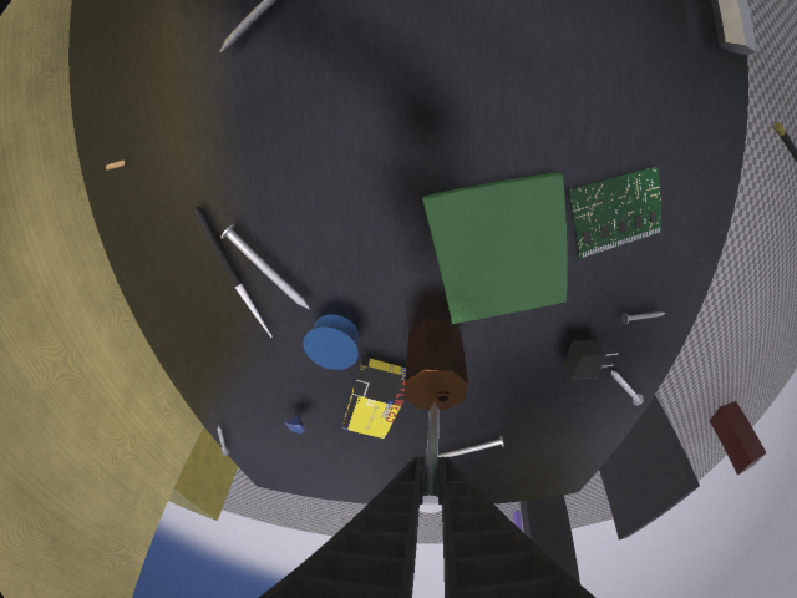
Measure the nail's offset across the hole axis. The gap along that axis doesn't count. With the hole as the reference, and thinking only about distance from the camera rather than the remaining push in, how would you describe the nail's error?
Further from the camera than the target
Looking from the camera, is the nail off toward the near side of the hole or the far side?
Far side
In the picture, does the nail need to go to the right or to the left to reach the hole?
It needs to go to the right.
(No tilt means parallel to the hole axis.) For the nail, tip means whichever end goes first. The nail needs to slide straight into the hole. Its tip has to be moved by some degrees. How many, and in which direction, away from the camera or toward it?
18 degrees, toward the camera.
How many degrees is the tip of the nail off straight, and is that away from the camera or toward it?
18°, away from the camera
